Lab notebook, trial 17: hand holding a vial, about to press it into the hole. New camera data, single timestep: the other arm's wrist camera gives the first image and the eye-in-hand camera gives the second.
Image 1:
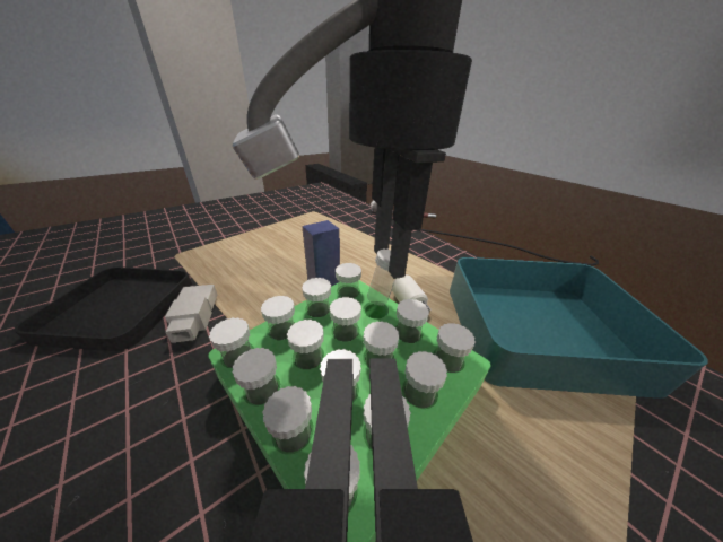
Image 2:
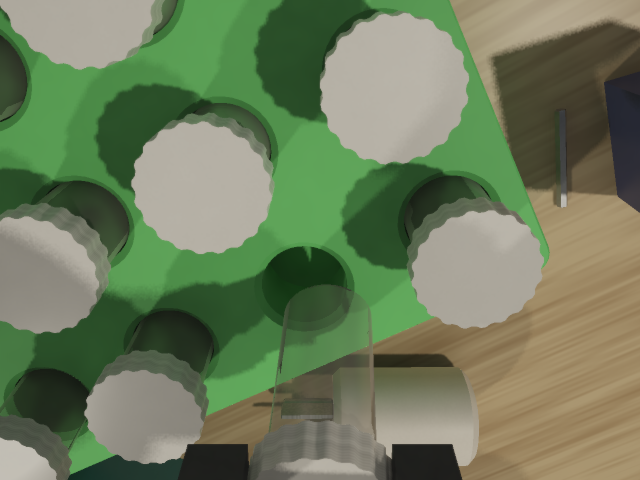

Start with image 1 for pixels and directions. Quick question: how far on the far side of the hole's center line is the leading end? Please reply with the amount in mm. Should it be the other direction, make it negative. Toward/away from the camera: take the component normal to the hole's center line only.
7.5

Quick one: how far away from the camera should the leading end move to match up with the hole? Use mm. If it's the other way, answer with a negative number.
-7.5

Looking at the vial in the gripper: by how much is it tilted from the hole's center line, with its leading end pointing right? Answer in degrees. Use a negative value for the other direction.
-11

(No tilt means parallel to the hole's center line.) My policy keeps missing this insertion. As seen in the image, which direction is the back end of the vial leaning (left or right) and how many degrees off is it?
Right, 11 degrees

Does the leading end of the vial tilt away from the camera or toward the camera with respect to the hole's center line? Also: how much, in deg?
toward, 2 degrees

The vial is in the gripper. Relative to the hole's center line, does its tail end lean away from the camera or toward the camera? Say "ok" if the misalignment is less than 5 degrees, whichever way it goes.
ok

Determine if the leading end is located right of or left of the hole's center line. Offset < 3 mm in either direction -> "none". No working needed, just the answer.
none
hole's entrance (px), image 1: (375, 309)
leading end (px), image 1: (377, 298)
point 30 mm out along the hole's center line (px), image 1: (377, 288)
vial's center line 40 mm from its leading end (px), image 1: (387, 269)
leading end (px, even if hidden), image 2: (327, 316)
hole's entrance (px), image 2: (304, 288)
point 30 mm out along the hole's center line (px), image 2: (301, 346)
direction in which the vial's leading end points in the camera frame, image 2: [0.04, -0.57, 0.82]
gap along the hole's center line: 9.8 mm
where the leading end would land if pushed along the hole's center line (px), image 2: (327, 298)
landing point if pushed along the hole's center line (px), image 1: (376, 305)
